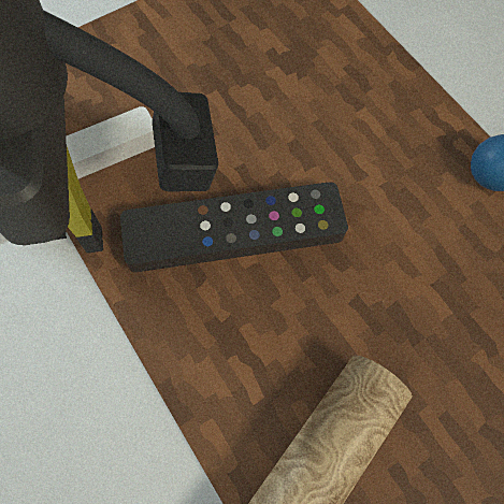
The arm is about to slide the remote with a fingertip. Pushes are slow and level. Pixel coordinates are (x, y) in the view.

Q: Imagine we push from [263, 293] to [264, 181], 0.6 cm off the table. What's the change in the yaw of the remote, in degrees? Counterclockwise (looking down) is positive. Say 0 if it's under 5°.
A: 41
